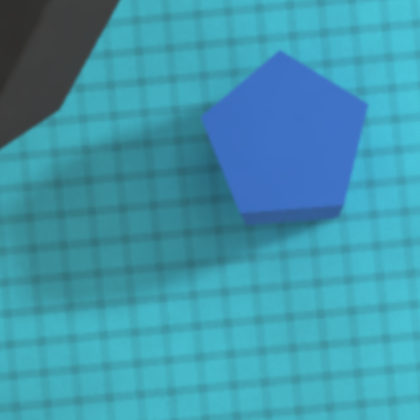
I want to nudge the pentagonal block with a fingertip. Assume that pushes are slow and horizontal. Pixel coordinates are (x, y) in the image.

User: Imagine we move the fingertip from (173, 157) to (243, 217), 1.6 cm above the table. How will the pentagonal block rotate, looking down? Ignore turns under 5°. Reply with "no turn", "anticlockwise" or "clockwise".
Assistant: anticlockwise
